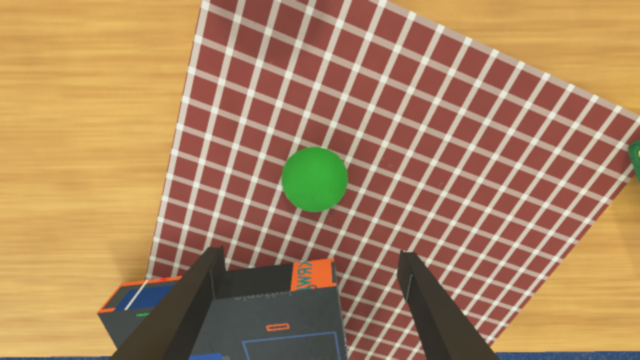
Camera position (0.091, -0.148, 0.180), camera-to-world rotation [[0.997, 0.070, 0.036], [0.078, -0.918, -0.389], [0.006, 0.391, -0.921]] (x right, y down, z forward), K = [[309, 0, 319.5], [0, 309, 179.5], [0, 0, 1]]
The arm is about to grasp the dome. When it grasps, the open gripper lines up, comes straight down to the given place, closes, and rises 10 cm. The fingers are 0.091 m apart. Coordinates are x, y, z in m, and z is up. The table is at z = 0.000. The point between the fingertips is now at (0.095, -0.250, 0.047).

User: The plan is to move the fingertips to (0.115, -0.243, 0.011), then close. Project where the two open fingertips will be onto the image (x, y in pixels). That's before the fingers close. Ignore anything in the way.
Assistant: (272, 215) and (417, 219)

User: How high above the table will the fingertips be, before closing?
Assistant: 0.011 m

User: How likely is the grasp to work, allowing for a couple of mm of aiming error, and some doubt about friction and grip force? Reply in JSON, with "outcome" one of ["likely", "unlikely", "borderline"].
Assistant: {"outcome": "unlikely"}

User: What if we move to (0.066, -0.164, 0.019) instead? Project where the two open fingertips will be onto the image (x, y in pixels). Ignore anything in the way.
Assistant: (173, 77) and (356, 84)

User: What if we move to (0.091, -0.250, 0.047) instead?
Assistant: (215, 258) and (389, 262)

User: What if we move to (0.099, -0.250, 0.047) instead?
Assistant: (232, 259) and (405, 263)

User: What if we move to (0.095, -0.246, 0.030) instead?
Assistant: (232, 234) and (392, 237)

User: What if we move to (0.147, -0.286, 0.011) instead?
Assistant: (318, 273) and (450, 276)

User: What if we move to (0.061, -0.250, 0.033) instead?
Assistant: (169, 239) and (332, 243)

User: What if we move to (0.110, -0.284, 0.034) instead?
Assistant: (256, 293) and (406, 296)
